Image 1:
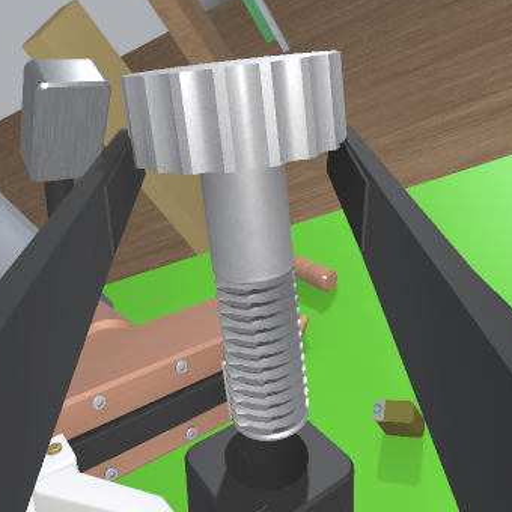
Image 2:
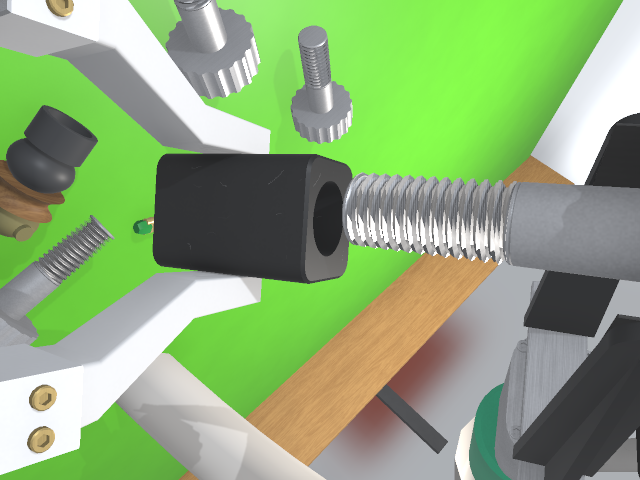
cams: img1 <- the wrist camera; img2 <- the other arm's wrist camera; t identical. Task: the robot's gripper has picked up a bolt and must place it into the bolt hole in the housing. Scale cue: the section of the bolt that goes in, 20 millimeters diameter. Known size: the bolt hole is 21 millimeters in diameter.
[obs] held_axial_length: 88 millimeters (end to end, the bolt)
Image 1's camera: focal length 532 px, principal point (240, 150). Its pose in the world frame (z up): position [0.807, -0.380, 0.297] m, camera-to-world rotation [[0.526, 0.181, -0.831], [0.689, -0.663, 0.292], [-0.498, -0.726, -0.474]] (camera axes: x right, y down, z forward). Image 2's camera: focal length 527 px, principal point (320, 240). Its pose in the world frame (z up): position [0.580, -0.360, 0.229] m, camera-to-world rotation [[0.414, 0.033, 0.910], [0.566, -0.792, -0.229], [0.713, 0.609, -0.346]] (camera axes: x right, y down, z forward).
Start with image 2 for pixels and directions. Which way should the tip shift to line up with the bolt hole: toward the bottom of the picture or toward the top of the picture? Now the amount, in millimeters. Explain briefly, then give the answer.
Tip at (357, 209), bolt hole at (329, 218)
Gap along the axis ≈ 8.9 mm
Pushed straight in, it lands at (327, 207)
Its miss has a component of 11.0 px toward the top of the picture
Scale that way ≈ 3.62 px/mm
Offset = 11.0 / 3.62 = 3.0 mm
=> 3.0 mm down
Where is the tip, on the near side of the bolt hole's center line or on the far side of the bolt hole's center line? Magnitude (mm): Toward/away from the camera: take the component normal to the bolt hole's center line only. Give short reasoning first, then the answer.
Image 2: tip at (357, 209), bolt hole at (329, 218)
Image 1: tip at (270, 414), bolt hole at (266, 454)
Let g be the gap along the axis, d the offset away from image 2's camera, and s the offset downward in image 2
s ≈ -3.0 mm
In image 2 it looks 7.4 mm out along the axis: 0.92 g + 0.4 d = 7.4
In image 1 it looks 8.7 mm out along the axis: 0.73 g - 0.55 d - 0.41 s = 8.7
Solving: g = 8.8 mm, d = -1.8 mm
=> 1.8 mm to the near side
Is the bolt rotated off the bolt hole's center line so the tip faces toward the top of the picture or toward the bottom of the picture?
Up
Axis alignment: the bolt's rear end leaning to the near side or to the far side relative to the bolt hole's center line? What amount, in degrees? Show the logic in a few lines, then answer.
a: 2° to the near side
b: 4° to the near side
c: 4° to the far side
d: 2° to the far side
If it were straight, the bolt would be seen about 69° from end-on
It's seen about 65° from end-on
Its rear end leans 69 - 65 = 4° to the near side, so its tip points to the far side
=> b
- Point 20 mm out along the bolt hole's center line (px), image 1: (264, 384)
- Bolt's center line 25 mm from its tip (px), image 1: (259, 323)
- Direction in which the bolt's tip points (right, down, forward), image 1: [0.11, 0.98, 0.19]
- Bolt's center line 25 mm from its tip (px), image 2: (449, 217)
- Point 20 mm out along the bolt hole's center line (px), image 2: (399, 223)
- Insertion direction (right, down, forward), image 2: [-0.91, -0.07, 0.41]
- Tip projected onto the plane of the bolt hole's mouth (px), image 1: (271, 444)
